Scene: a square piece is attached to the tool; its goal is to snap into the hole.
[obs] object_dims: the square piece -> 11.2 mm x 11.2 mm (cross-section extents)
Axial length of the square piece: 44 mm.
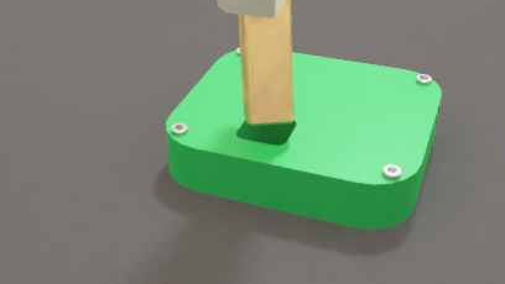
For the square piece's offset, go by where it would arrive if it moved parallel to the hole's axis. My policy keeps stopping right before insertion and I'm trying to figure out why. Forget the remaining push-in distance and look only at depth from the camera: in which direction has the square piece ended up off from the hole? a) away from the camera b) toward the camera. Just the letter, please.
b
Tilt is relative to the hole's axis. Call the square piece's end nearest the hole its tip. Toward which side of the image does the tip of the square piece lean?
Right
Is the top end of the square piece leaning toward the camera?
No
